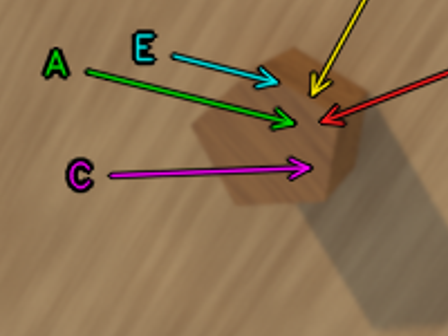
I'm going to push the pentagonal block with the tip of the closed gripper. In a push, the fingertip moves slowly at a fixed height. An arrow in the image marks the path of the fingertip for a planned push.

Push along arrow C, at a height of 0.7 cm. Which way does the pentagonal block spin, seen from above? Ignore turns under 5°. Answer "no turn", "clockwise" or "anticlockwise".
anticlockwise
